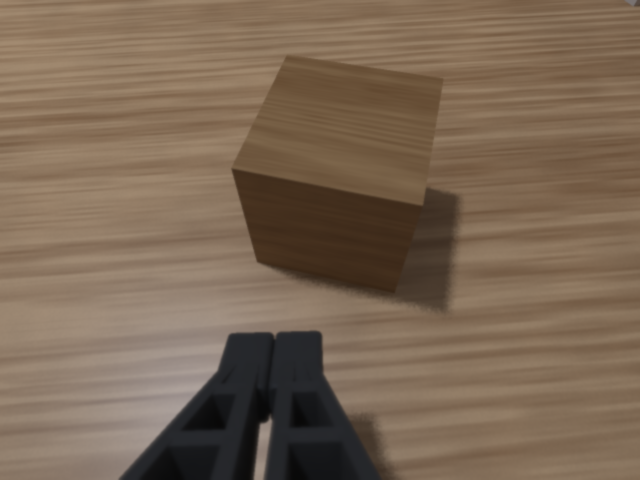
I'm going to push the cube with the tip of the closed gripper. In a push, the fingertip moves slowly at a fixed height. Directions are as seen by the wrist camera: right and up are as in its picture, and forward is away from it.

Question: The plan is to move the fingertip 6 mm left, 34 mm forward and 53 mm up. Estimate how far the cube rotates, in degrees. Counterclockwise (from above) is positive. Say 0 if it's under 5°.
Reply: -24
